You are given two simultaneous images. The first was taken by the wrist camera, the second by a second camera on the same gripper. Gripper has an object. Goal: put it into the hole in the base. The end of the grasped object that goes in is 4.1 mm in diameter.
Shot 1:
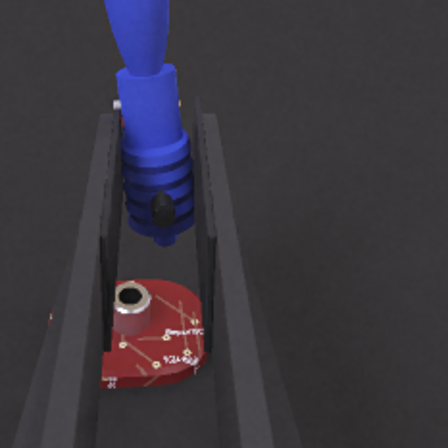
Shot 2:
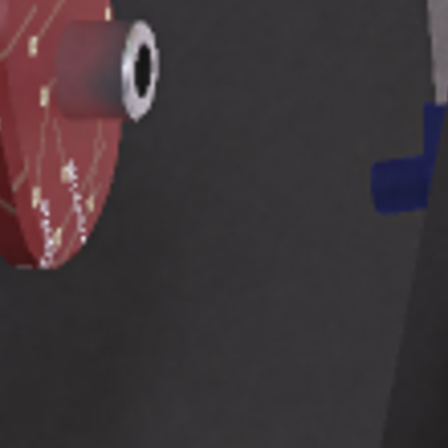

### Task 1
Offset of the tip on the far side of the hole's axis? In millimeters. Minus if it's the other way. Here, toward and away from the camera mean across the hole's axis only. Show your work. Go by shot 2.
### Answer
Shot 2: tip at (374, 189), hole at (143, 70)
Shot 1: tip at (165, 240), hole at (130, 296)
Let g be the gap along the axis, d the offset away from shot 2's camera, and s the offset downward in shot 2
s ≈ 9.2 mm
In shot 2 it looks 17.7 mm out along the axis: 0.95 g + 0.3 d - 0.01 s = 17.7
In shot 1 it looks 6.1 mm across the axis (right is positive): 0.55 d + 0.83 s = 6.1
Solving: g = 19.6 mm, d = -2.8 mm
Answer: -2.8
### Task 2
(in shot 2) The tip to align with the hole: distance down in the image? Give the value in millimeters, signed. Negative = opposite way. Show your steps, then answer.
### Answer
Tip at (374, 189), hole at (143, 70)
Gap along the axis ≈ 19.6 mm
Pushed straight in, it lands at (125, 187)
Its miss has a component of 117.8 px down in the image
Scale that way ≈ 12.8 px/mm
Offset = 117.8 / 12.8 = 9.2 mm
Answer: -9.2
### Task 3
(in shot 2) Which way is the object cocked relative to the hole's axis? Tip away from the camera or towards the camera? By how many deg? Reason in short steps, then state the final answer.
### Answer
If it were straight, the object would be seen about 81° from end-on
It's seen about 81° from end-on
Its rear end leans 81 - 81 = 0°
Answer: 0 degrees
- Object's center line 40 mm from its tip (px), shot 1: (139, 19)
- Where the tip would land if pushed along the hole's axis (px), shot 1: (163, 327)
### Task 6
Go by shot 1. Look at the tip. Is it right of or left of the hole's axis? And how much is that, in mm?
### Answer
Right, 6.3 mm
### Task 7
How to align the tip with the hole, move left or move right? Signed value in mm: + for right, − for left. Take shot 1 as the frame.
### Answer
-6.3
